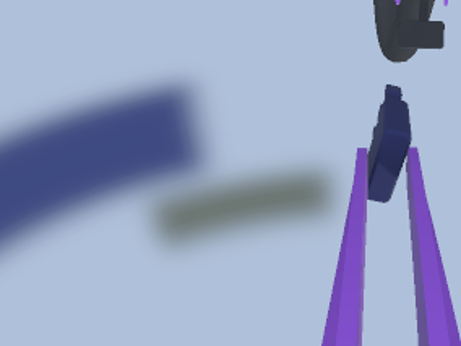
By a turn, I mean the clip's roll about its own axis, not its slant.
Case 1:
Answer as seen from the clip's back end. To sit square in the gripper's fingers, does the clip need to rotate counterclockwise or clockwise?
Counterclockwise
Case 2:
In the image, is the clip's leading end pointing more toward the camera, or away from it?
Away
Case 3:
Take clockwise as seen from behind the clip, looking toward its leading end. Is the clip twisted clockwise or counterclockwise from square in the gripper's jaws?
Clockwise
